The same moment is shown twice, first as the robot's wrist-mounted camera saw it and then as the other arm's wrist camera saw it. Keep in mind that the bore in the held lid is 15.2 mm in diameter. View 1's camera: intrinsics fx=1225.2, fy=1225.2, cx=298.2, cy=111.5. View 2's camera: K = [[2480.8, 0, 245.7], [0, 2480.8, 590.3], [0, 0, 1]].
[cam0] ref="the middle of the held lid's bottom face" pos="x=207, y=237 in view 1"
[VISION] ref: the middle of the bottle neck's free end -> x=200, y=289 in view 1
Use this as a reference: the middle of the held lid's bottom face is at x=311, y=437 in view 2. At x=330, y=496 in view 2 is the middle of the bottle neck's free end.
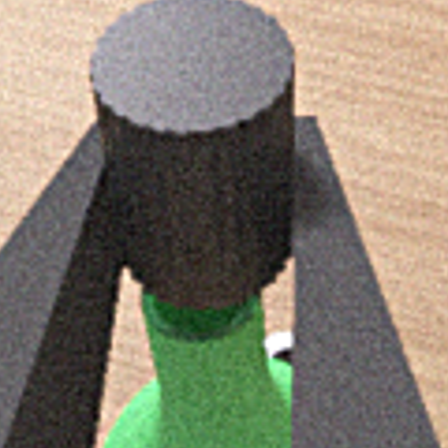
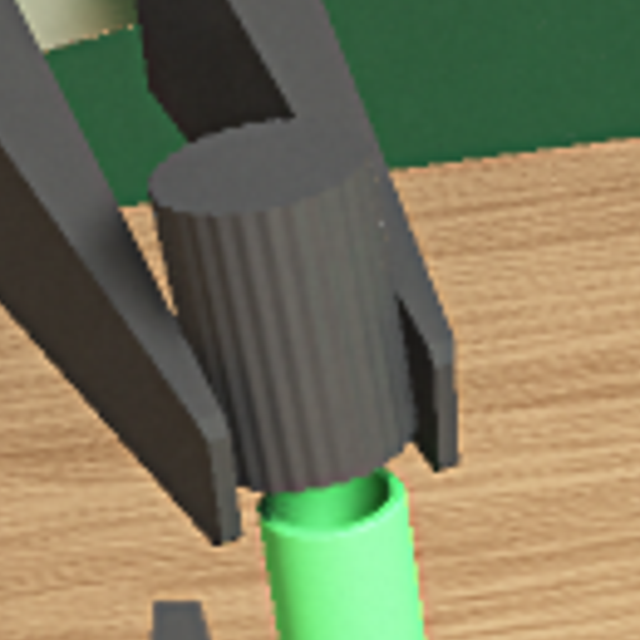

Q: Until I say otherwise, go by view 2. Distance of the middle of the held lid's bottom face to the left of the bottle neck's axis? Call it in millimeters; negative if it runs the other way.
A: 0.9
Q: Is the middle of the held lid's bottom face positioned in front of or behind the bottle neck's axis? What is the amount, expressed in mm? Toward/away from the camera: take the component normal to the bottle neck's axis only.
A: in front, 1.8 mm
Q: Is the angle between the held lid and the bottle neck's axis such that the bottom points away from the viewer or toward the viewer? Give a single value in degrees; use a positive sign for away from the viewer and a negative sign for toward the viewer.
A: 0.6
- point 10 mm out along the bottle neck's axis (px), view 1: x=191, y=234
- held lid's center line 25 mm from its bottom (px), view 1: x=193, y=72
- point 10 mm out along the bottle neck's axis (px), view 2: x=316, y=402
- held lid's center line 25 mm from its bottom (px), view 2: x=262, y=185
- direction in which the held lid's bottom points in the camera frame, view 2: [0.18, 0.83, 0.53]
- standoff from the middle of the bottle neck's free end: 7.5 mm
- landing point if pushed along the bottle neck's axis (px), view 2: x=322, y=508
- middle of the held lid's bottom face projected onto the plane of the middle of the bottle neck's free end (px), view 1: x=213, y=278
